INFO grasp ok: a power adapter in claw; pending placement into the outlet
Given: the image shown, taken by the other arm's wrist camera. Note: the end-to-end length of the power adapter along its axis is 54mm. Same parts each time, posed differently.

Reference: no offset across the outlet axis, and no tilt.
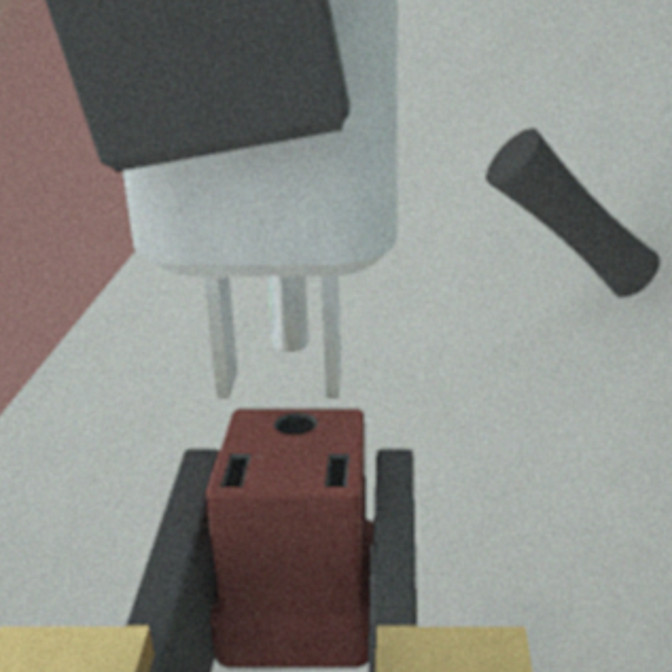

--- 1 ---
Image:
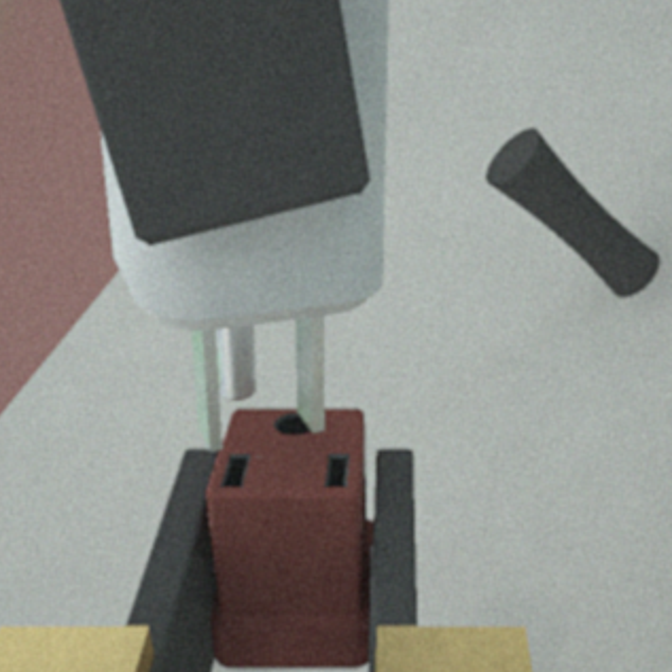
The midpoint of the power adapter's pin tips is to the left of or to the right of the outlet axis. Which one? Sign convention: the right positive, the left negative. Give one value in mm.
-4.9
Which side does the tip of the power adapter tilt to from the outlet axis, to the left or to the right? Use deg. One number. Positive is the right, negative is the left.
-2
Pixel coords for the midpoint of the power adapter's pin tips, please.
[250, 413]
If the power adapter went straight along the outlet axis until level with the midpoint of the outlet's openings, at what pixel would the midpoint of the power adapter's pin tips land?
[253, 447]
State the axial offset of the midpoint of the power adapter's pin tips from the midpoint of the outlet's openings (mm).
5.3 mm

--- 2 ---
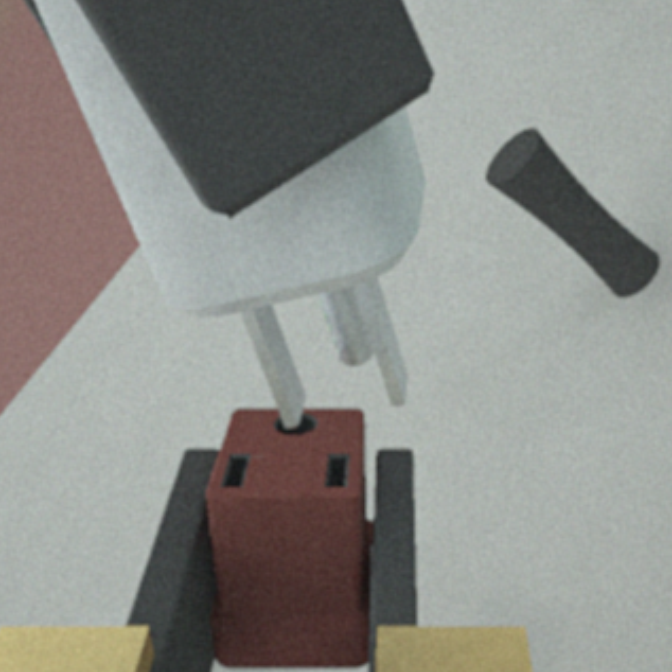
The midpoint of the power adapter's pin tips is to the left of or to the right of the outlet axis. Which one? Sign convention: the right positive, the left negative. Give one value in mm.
8.2
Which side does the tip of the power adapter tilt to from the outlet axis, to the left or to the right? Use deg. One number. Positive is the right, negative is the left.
15
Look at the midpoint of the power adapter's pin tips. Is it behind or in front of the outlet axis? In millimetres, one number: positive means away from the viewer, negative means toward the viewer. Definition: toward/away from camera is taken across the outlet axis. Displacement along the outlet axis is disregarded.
-4.2
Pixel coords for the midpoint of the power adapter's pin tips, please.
[353, 382]
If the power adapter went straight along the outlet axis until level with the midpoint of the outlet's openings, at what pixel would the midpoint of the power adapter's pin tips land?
[355, 462]
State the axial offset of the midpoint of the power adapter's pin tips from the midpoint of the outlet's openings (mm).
11.6 mm

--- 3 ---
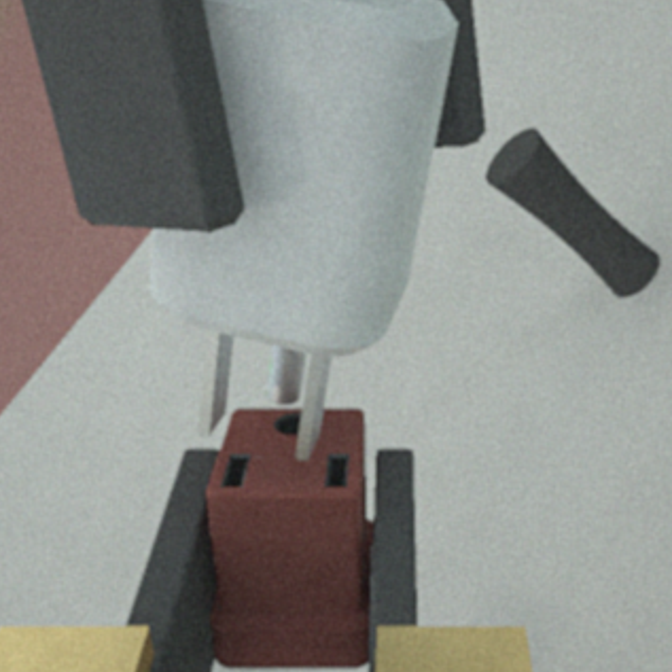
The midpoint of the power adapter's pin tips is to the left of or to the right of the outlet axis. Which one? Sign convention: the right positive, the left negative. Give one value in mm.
-2.4
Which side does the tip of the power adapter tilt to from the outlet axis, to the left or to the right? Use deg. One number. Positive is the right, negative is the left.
-10
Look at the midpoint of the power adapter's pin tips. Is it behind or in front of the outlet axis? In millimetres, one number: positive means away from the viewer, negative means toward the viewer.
4.1
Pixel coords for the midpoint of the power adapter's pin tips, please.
[270, 418]
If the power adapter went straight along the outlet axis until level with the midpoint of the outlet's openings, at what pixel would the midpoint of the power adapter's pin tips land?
[271, 432]
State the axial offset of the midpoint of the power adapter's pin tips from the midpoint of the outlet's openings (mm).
2.2 mm

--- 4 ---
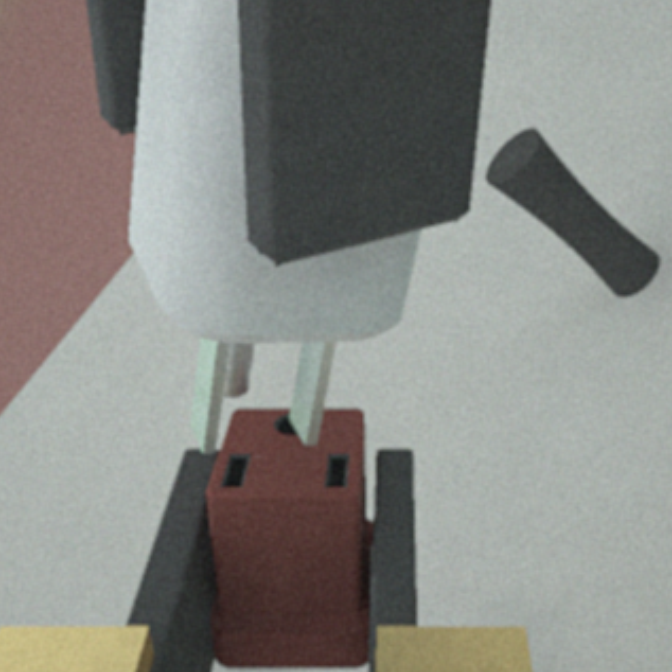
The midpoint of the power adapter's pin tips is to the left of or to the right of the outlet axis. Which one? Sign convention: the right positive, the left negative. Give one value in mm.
-5.9
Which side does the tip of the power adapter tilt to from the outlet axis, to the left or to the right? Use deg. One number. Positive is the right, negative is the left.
-11
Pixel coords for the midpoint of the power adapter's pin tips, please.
[242, 414]
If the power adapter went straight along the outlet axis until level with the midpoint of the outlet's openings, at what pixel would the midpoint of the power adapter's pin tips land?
[245, 450]
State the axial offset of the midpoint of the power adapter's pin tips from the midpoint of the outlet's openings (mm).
5.5 mm

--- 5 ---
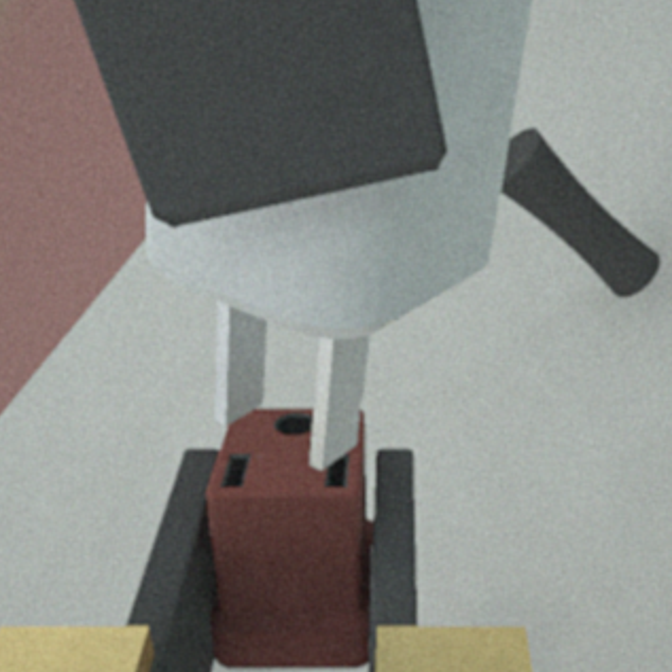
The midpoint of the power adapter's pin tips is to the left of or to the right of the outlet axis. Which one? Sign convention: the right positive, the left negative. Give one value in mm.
2.9
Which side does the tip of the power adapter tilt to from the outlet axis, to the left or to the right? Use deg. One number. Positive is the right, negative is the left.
-6
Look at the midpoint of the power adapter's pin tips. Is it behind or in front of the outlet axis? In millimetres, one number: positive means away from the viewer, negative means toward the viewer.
-12.8
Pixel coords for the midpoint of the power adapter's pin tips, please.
[313, 417]
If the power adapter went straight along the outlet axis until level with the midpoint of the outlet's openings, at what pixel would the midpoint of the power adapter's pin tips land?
[317, 505]
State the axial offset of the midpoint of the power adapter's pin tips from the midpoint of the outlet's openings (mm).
12.2 mm

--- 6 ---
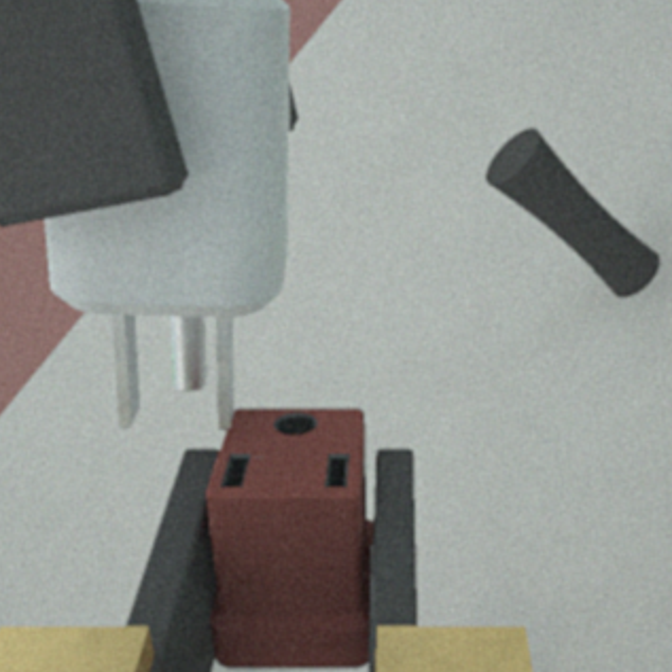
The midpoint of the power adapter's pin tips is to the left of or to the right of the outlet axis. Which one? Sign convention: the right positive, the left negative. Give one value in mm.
-13.6
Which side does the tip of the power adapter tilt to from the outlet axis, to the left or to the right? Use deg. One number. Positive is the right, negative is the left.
-4
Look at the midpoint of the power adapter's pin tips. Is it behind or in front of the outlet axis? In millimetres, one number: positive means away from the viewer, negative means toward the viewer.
12.6
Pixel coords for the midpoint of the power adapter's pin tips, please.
[184, 404]
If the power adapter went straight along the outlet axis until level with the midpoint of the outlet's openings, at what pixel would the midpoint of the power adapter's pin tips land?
[184, 409]
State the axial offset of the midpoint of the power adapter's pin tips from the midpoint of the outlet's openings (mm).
1.0 mm

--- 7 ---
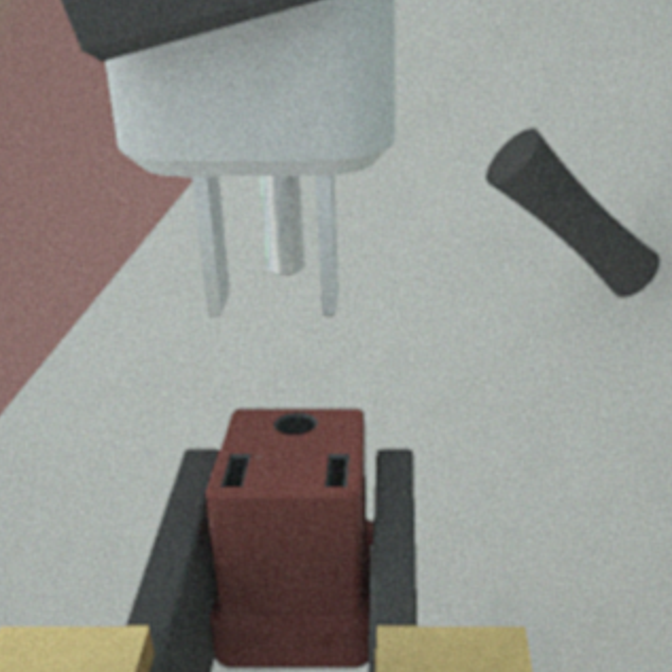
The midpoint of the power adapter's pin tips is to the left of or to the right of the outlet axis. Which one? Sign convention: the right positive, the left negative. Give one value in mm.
0.0
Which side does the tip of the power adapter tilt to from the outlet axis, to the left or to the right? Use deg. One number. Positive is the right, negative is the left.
0
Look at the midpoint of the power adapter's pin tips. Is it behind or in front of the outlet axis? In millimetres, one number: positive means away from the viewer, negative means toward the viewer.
0.1
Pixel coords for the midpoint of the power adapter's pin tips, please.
[280, 288]
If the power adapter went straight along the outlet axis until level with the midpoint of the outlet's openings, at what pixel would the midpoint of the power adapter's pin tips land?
[290, 447]
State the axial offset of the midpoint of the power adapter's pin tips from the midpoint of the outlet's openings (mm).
22.5 mm
